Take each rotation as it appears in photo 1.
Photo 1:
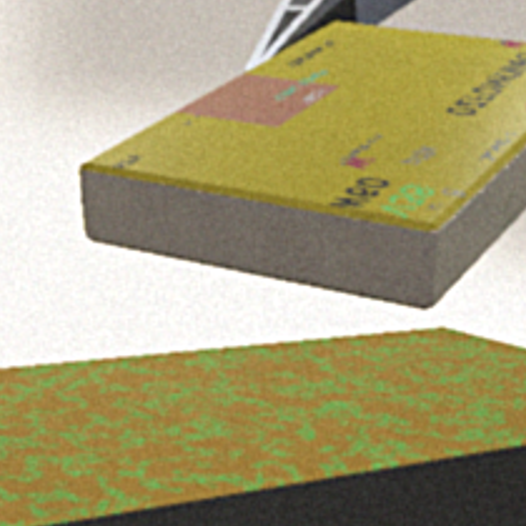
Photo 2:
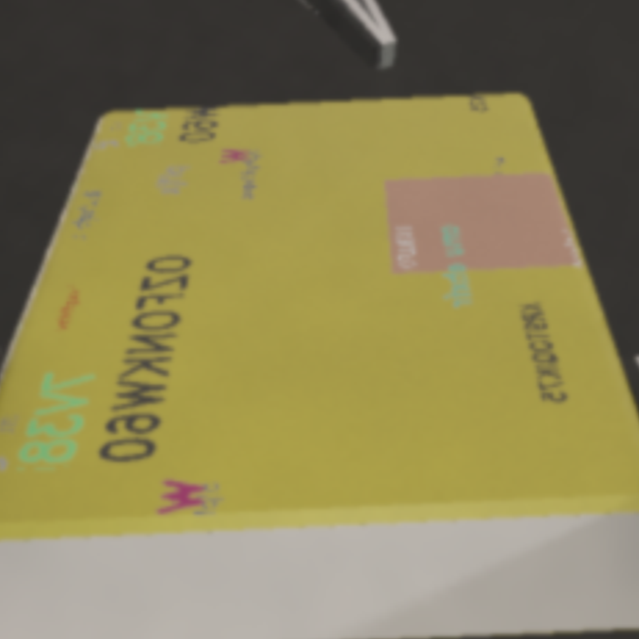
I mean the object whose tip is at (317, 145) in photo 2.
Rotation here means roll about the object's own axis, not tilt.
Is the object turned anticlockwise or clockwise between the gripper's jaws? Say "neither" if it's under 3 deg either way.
Clockwise
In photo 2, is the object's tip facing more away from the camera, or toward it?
Away
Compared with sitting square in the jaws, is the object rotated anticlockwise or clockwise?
Clockwise
